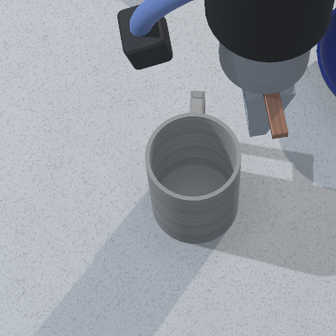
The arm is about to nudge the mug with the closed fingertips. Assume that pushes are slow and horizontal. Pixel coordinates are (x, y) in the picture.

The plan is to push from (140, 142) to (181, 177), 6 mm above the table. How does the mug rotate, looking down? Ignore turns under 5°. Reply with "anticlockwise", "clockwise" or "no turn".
no turn
